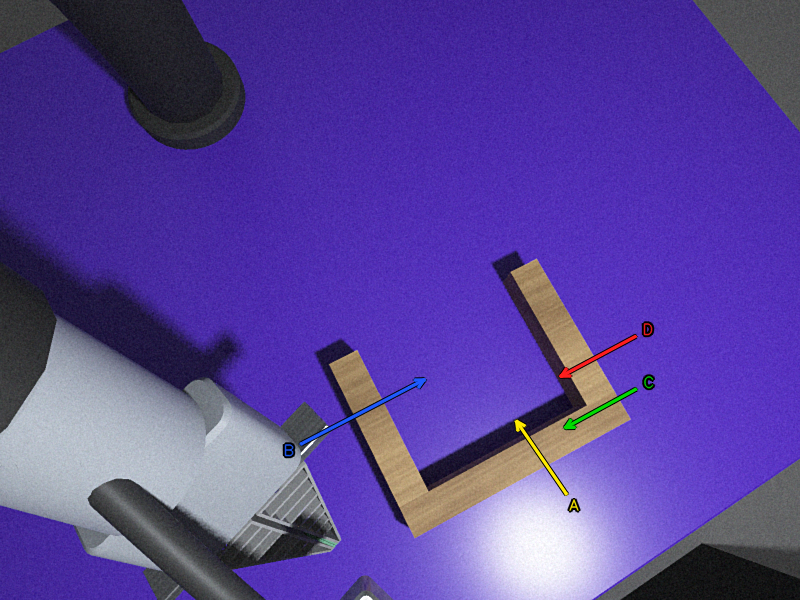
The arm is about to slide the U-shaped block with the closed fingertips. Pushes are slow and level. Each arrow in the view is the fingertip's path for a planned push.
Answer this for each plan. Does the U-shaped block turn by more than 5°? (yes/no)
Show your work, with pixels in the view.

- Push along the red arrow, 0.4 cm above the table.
Center of mass: (487, 414)
Path: (635, 336) to (561, 376)
Looking along the push, its line passes 0.1 cm left of the center of mass.
That leaves almost no lever to turn it.
Answer: no
